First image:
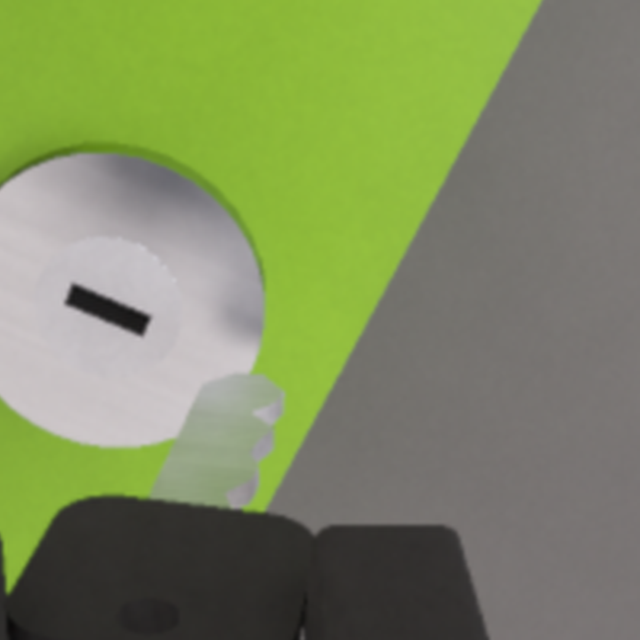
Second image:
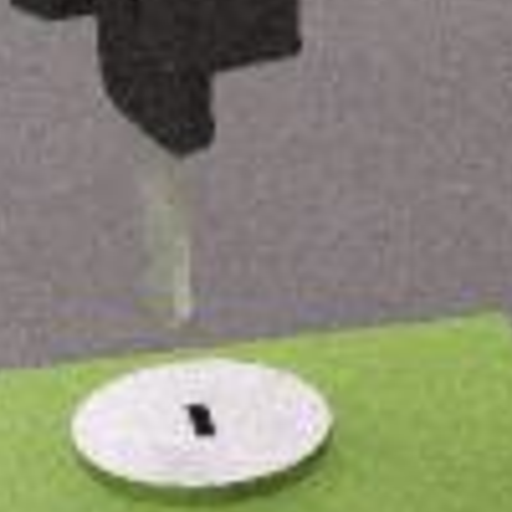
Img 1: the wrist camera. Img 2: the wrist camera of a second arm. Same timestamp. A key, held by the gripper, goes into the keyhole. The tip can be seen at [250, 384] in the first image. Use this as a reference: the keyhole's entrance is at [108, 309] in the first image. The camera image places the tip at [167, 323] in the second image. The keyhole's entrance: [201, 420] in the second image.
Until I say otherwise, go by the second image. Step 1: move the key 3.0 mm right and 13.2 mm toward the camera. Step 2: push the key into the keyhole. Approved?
No. Tilt the key's tail end 7 degrees away from the camera, pivoting on its tip. Roll it 22 degrees clockwise, as seen from its tail end. Then make that move, and guide it straight in.
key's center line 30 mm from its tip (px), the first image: [177, 562]
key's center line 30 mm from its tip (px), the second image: [154, 80]
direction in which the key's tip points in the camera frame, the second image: [-0.02, 0.77, 0.64]
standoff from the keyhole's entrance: 5.2 mm
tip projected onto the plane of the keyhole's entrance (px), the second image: [170, 365]
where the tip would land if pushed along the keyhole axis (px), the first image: [253, 357]

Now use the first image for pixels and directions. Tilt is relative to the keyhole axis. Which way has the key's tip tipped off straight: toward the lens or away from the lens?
Away from the lens, by 2°.

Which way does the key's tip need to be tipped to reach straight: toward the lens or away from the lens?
Toward the lens, by 2°.

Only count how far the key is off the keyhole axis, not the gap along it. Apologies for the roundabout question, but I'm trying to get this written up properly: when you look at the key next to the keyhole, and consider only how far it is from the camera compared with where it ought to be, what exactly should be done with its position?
Move it closer to the camera

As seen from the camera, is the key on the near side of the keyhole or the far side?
far
